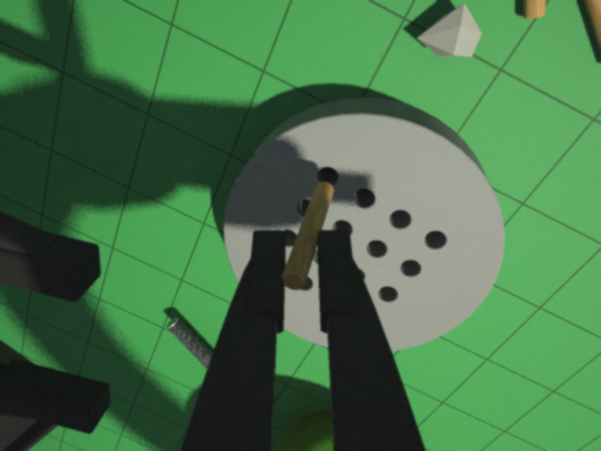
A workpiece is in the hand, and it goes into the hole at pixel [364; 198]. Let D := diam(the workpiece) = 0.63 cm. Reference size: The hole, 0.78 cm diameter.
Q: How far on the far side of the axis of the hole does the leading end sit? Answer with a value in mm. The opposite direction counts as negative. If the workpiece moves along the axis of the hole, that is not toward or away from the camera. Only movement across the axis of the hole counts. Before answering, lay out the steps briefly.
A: Leading end at (324, 189), hole at (364, 198)
Gap along the axis ≈ 10.9 mm
Pushed straight in, it lands at (328, 176)
Its miss has a component of 15.1 px to the near side
Scale that way ≈ 2.55 px/mm
Offset = 15.1 / 2.55 = 5.9 mm
=> -5.9
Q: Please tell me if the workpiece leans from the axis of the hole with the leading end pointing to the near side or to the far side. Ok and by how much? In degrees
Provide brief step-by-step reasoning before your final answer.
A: Leading end at (324, 189)
30 mm back along its center line: (306, 242)
If it were straight, that would be at (311, 234)
The difference has a component of 9.1 px to the far side
At about 3.03 px/mm, that's 9.1 / 3.03 = 3.0 mm
Its tail end leans asin(3.0 / 30) = 6° that way, so its leading end points to the near side
=> 6° to the near side
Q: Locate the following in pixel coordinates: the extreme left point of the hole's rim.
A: (353, 196)
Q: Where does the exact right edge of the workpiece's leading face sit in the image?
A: (332, 190)
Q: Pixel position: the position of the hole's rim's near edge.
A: (366, 189)
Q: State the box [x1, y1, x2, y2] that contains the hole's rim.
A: [353, 188, 374, 208]
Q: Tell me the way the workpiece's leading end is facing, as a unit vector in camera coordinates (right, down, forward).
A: [0.21, -0.56, 0.80]
